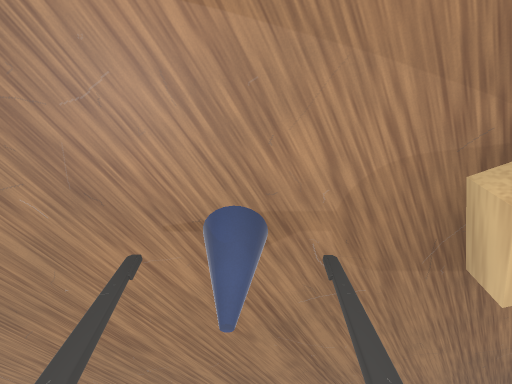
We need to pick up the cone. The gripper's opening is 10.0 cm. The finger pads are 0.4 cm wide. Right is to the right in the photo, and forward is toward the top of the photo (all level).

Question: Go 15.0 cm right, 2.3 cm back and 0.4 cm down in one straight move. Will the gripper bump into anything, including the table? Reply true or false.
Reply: true
